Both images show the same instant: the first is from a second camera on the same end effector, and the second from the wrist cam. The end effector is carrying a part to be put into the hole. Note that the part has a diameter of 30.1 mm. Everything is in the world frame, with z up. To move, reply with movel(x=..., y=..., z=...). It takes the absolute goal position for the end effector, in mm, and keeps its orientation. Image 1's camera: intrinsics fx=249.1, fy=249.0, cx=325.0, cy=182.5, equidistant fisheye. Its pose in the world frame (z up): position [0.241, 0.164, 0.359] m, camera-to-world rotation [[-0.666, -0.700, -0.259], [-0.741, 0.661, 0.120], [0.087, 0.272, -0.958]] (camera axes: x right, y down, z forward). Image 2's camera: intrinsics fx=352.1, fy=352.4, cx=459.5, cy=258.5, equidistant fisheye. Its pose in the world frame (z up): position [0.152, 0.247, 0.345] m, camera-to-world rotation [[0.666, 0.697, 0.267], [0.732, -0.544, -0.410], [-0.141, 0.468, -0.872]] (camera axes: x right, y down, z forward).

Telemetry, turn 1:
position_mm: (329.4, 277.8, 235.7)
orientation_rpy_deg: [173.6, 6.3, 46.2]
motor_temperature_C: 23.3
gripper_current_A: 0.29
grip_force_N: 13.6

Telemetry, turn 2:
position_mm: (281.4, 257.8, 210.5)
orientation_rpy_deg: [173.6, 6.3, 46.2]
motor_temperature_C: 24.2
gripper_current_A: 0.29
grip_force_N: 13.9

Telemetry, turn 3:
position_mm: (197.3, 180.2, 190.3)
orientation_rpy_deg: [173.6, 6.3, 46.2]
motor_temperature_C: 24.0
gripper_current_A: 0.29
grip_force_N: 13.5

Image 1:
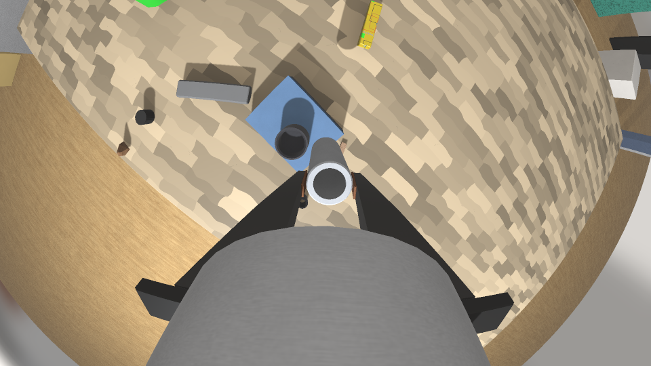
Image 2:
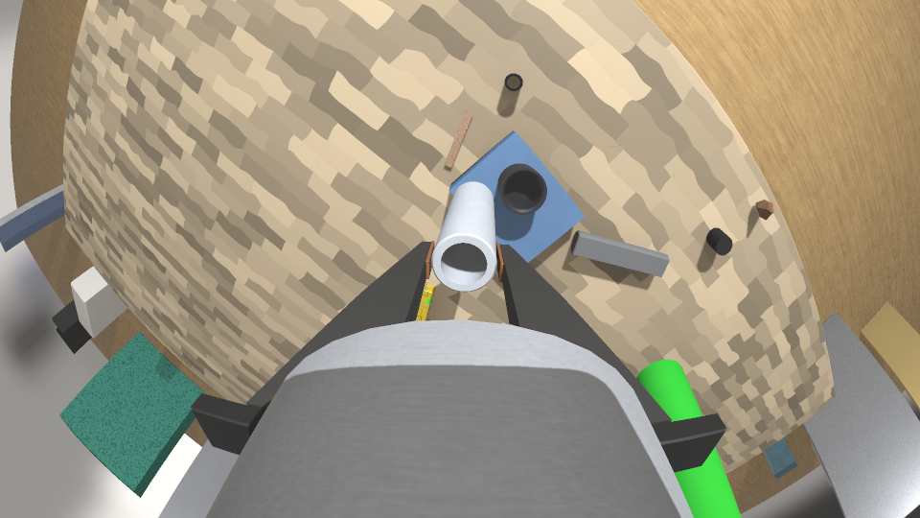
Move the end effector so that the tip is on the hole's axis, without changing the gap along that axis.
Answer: movel(x=225.3, y=211.8, z=185.9)
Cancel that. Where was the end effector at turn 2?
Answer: (281.4, 257.8, 210.5)
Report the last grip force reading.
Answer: 13.5 N
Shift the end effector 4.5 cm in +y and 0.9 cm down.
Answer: movel(x=197.3, y=225.2, z=181.3)
